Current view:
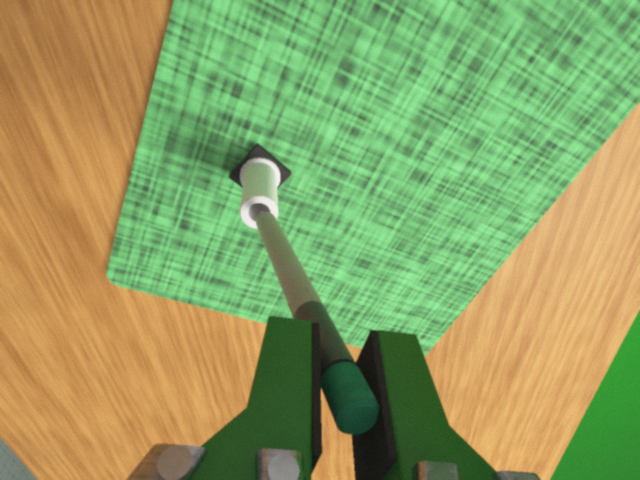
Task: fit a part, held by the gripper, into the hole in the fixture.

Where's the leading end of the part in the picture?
[261, 212]
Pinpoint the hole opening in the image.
[259, 213]
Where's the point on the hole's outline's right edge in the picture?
[270, 213]
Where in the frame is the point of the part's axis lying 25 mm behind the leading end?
[271, 232]
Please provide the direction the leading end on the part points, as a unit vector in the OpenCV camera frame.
[-0.28, -0.38, 0.88]
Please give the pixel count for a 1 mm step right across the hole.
2.3
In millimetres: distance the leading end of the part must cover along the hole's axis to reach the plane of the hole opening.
0.3 mm
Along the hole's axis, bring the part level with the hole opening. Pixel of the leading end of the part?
[261, 211]
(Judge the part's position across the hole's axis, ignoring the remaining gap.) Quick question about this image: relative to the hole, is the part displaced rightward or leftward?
It's displaced rightward.
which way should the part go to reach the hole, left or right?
left
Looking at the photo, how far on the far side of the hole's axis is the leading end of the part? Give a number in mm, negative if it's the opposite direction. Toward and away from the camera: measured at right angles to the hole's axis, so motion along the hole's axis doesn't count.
-0.7
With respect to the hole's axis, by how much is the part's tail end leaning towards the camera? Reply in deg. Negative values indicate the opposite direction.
11
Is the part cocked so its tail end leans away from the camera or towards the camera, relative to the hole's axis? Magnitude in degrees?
11 degrees towards
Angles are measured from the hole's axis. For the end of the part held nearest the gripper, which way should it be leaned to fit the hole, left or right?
left
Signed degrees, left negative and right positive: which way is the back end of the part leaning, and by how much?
+9°
